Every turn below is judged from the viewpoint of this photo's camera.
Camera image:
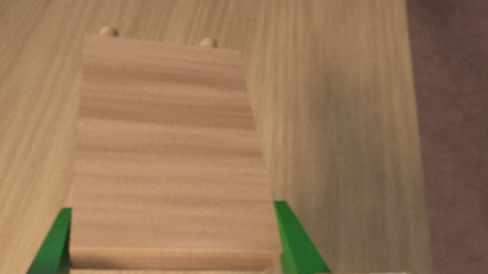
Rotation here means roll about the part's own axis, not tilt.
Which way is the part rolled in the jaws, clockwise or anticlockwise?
Clockwise
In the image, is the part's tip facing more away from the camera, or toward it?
Away
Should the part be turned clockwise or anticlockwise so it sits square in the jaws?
Anticlockwise
